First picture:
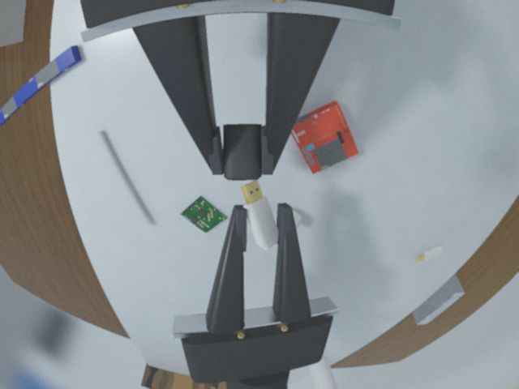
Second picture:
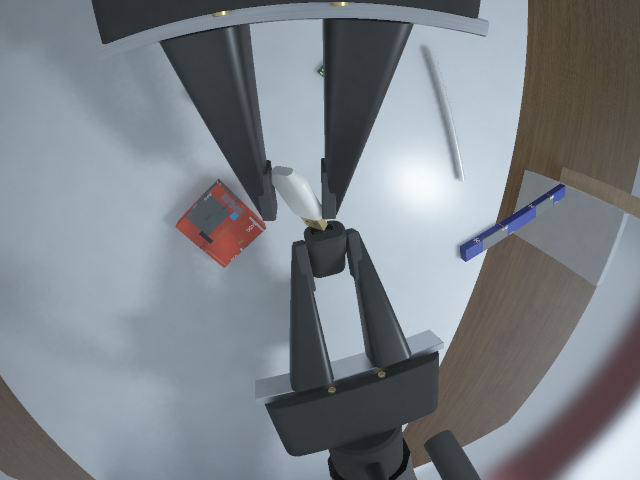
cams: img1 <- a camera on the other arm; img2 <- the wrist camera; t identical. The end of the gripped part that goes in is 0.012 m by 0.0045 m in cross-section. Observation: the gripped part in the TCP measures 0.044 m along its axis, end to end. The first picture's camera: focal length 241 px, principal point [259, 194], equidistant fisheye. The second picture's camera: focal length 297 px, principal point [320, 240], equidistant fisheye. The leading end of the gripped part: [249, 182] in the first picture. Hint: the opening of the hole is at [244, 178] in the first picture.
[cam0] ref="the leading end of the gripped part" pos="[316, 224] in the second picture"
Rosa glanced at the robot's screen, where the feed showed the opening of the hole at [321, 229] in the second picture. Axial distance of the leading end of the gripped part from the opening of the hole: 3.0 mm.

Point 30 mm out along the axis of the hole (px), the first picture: [245, 224]
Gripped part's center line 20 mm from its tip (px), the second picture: [302, 203]
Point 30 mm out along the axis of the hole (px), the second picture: [319, 186]
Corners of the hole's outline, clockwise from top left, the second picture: [309, 228], [331, 223], [334, 229], [312, 235]
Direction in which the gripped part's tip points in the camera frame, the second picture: [0.33, 0.49, 0.81]
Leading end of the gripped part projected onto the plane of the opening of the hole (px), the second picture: [317, 228]
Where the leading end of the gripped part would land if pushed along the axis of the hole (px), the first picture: [248, 178]
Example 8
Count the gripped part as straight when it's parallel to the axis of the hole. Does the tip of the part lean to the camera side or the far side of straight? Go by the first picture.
It leans to the far side, by 4.6°.
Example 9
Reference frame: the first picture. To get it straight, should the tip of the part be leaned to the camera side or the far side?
Lean it 4.6° to the camera side.
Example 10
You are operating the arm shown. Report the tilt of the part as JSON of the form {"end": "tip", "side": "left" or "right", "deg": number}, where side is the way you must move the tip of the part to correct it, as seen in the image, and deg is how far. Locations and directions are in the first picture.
{"end": "tip", "side": "right", "deg": 18.3}
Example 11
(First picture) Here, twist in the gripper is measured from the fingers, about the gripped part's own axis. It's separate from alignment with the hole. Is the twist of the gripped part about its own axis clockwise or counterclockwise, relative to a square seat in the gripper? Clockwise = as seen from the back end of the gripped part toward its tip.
Clockwise
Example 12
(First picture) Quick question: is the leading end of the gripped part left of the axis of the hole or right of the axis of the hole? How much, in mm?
2.5 mm right
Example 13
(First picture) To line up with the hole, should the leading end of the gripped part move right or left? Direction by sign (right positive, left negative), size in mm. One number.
-2.5
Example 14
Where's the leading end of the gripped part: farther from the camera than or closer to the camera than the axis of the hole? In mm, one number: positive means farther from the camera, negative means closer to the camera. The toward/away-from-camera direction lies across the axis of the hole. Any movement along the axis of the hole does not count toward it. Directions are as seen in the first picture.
+1.1
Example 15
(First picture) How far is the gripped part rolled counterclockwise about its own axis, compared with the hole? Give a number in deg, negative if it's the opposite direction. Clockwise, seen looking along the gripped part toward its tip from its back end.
-46.7
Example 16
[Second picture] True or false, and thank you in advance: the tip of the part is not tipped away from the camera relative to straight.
False
